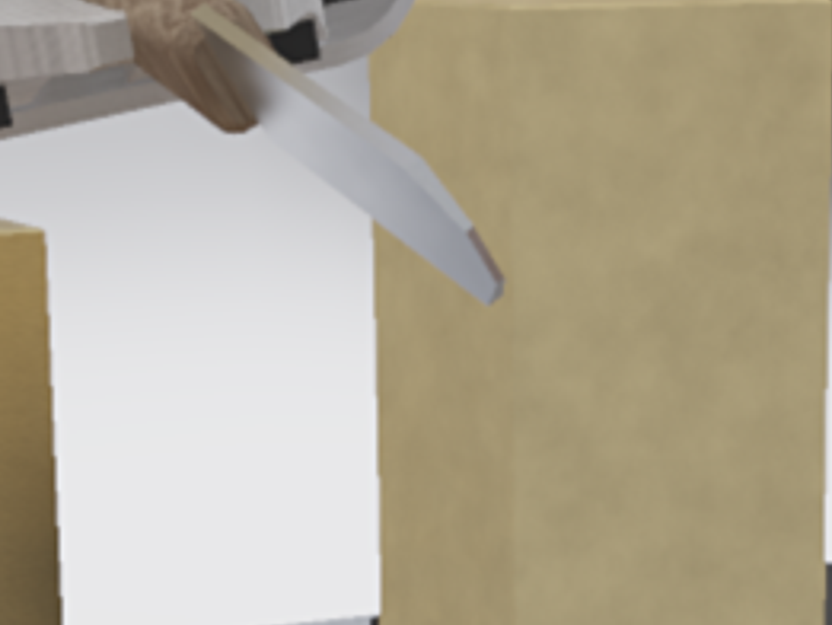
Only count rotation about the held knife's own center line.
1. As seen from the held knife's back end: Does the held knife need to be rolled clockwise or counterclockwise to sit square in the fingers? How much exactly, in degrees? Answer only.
Counterclockwise, 25 degrees
